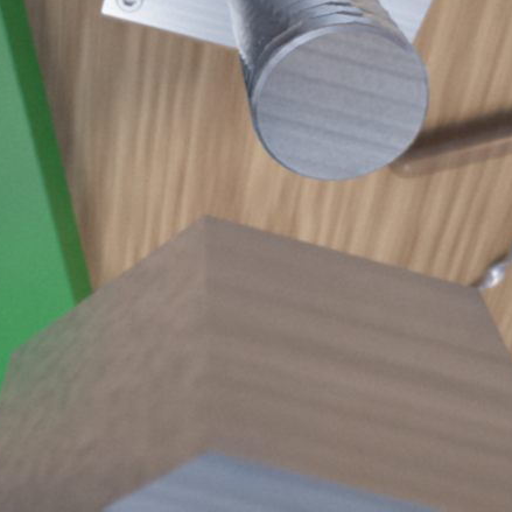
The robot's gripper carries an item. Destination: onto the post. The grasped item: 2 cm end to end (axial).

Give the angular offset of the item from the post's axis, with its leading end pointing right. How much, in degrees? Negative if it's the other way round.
2
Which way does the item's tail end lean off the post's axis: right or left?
left
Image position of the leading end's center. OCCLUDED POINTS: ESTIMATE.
(256, 410)
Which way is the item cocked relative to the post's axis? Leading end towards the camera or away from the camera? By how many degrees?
towards, 1°
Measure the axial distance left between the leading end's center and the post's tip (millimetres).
40.2 mm
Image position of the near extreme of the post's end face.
(324, 34)
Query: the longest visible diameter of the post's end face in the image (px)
171 px
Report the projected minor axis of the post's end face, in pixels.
145 px
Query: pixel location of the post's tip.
(340, 108)
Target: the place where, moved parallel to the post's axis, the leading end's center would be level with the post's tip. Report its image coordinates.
(228, 170)
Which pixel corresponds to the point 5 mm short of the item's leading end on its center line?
(260, 461)
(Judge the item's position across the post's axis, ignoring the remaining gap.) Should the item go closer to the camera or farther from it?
Closer
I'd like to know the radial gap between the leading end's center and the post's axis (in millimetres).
17.2 mm
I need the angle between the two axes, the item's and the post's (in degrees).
2°
